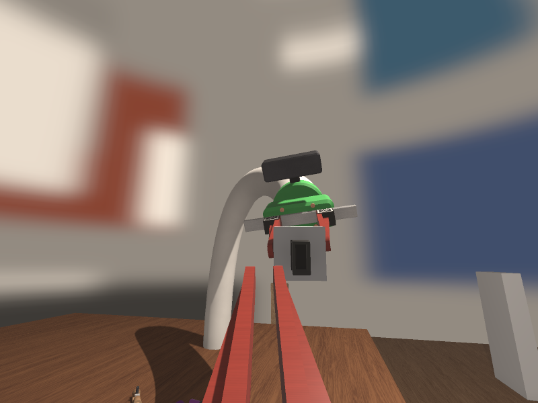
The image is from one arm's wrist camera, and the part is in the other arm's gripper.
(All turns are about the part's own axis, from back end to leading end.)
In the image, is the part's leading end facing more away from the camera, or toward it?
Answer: Toward

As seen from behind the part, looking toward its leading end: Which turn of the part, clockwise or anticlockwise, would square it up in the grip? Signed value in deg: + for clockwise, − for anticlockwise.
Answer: 7.4
